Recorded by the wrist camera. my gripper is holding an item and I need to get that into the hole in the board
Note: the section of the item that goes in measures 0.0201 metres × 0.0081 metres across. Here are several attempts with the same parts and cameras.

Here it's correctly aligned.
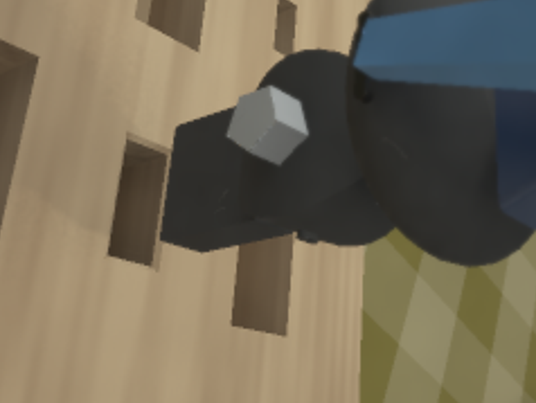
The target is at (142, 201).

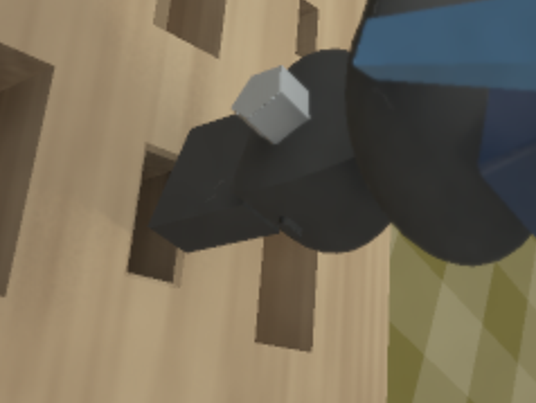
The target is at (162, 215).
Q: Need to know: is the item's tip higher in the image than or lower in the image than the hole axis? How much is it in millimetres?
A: Higher, 3.0 mm

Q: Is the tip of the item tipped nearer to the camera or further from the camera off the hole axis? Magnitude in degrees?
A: Nearer, 1°

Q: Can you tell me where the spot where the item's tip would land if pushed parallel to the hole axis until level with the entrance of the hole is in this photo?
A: (169, 194)

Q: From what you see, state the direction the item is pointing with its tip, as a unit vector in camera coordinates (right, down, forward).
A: [-0.84, 0.22, 0.49]

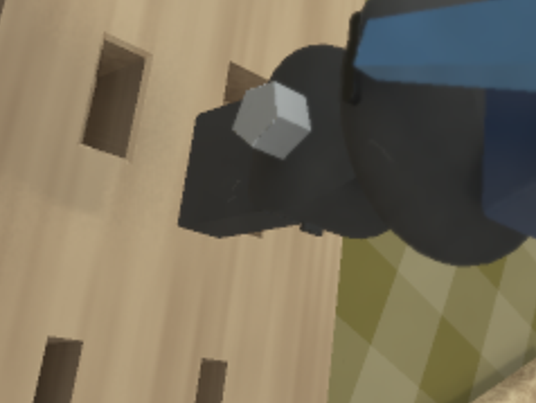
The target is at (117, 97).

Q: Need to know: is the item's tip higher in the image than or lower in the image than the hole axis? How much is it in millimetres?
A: Lower, 17.9 mm

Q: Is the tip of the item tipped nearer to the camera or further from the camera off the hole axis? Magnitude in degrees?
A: 0°

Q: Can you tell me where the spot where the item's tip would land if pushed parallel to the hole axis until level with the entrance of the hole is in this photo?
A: (139, 192)

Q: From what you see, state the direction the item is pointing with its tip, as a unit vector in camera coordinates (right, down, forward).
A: [-0.80, 0.18, 0.57]

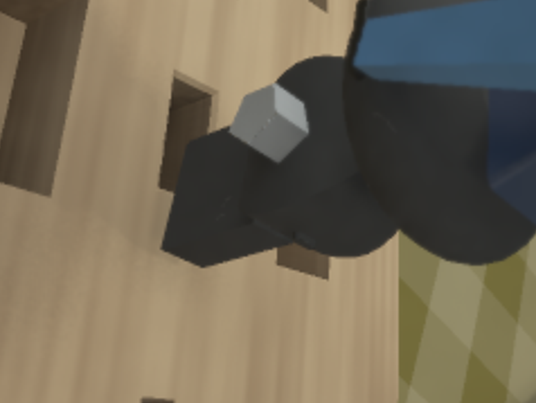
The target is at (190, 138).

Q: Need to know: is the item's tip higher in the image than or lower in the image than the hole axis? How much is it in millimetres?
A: Lower, 11.0 mm

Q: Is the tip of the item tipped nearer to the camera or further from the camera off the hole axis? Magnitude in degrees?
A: 0°

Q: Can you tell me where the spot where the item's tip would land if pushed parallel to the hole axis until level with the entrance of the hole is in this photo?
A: (181, 207)

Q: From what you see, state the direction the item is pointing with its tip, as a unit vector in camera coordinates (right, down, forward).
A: [-0.82, 0.26, 0.50]

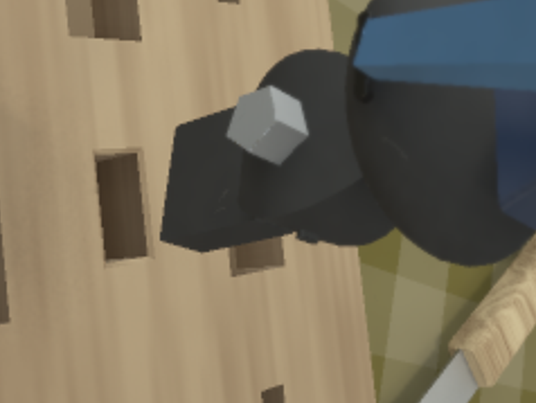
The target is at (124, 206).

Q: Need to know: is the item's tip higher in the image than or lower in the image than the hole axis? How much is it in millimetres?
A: Higher, 1.2 mm

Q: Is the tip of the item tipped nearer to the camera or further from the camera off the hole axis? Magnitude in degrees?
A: Nearer, 8°

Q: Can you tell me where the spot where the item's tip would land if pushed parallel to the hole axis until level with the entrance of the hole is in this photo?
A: (95, 204)

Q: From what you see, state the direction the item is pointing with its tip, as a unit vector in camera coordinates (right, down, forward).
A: [-0.84, 0.22, 0.49]
